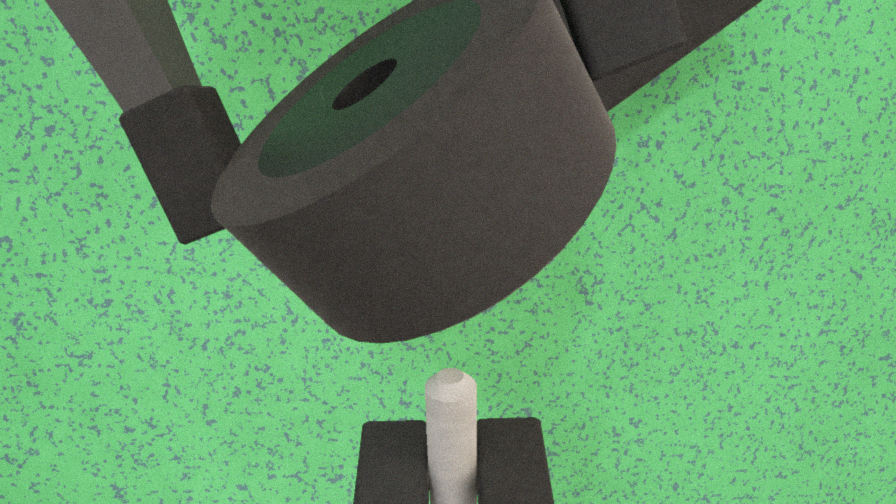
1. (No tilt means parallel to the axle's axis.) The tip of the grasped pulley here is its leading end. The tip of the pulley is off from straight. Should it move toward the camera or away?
toward
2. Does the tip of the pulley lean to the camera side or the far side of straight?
It leans to the far side, by 15.5°.
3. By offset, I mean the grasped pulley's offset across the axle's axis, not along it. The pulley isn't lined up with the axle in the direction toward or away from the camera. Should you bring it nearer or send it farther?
Nearer
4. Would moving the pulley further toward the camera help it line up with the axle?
Yes
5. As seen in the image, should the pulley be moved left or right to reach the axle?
Left
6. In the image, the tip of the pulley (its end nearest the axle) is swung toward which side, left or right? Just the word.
right
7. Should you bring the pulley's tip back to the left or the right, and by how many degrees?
The left, 30.5°
